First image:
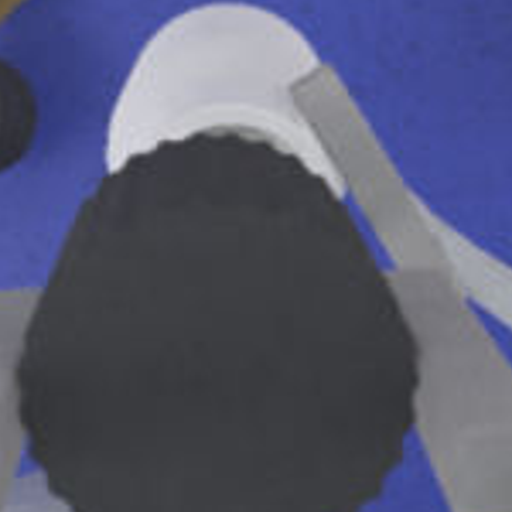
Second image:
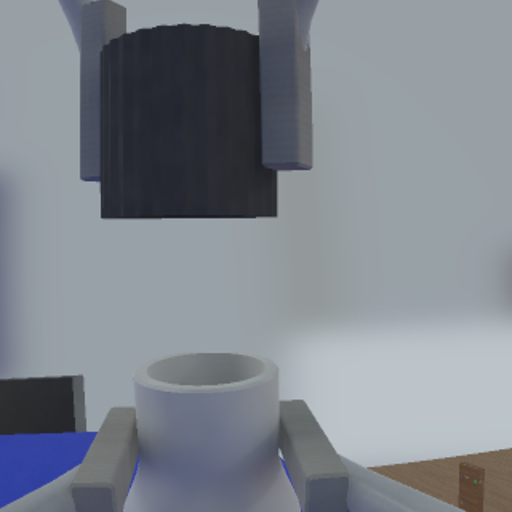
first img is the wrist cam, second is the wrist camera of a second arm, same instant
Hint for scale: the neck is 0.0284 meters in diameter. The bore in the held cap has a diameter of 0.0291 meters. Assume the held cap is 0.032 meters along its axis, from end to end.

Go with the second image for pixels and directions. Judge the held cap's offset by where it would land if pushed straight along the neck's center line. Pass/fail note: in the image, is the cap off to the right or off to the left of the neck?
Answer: Off to the left
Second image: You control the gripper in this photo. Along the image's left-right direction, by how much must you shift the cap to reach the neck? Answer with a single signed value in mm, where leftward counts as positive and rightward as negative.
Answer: -2 mm
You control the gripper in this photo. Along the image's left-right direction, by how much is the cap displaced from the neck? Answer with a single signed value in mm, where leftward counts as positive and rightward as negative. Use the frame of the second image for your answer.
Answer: +2 mm
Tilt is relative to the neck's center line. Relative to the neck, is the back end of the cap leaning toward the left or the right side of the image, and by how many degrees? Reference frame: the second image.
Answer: Toward the right side, 2 degrees
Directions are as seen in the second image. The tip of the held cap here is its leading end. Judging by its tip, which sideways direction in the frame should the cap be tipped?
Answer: Right
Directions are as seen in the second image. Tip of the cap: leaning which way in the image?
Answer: Left
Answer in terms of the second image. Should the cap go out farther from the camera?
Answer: No
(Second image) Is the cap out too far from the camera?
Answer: Yes
